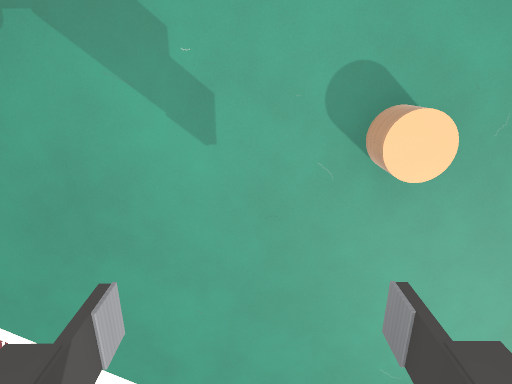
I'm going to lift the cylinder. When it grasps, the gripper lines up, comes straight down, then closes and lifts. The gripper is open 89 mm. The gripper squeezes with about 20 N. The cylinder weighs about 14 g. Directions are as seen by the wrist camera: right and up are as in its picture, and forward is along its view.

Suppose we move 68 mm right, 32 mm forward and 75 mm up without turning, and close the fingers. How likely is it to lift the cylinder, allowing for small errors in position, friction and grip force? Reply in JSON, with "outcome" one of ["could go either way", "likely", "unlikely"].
{"outcome": "likely"}

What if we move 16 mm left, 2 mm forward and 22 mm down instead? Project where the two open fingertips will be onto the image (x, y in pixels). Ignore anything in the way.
[77, 369] and [336, 367]

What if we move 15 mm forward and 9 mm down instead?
[138, 317] and [369, 316]
